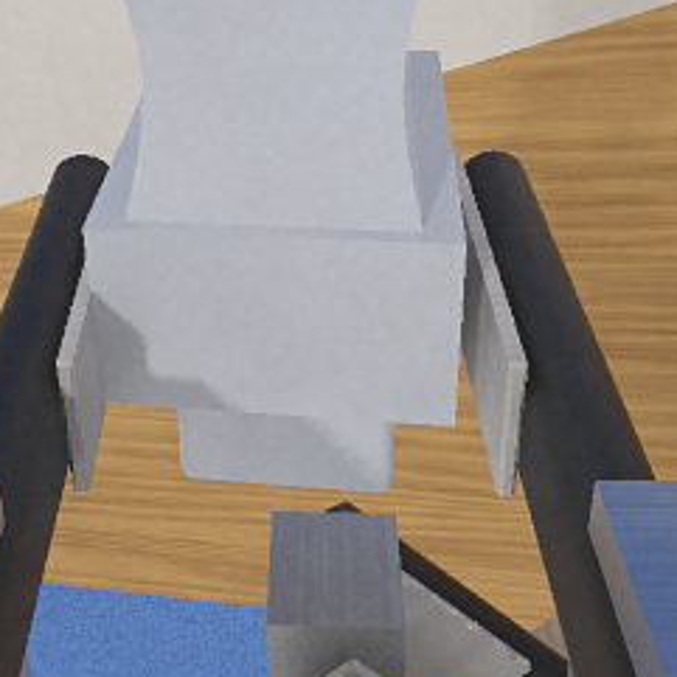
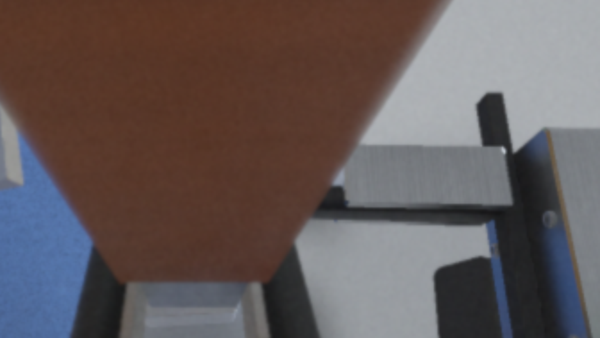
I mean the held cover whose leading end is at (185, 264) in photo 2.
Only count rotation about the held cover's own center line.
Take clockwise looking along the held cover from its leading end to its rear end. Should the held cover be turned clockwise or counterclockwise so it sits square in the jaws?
Clockwise
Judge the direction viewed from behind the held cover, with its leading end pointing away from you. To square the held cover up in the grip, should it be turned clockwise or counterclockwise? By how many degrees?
Counterclockwise, 4.9 degrees
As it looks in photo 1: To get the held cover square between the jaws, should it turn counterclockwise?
Yes
